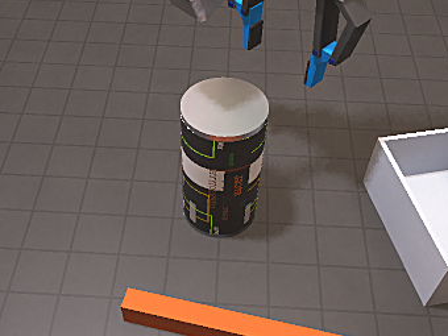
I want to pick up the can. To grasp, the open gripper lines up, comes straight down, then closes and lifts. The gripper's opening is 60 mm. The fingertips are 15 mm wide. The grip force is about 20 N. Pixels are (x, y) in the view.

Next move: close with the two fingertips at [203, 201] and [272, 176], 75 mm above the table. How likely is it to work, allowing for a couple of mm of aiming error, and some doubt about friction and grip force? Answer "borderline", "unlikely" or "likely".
unlikely
